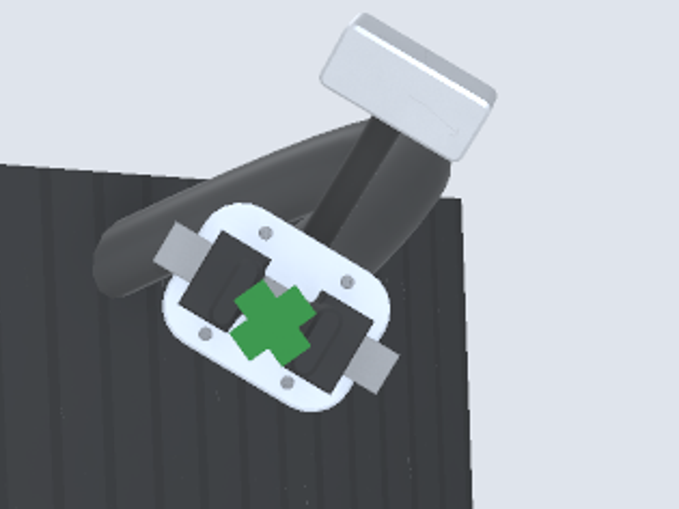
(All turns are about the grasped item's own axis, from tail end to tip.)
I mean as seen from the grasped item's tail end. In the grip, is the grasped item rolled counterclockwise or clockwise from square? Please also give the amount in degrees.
counterclockwise, 24°
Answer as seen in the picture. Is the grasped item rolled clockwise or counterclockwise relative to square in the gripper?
clockwise
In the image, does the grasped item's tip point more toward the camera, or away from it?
toward
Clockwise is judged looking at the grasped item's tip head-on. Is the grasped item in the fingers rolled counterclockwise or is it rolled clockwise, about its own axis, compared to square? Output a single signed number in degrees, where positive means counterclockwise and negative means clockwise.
-24
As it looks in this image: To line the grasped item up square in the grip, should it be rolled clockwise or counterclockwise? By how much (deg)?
counterclockwise, 24°
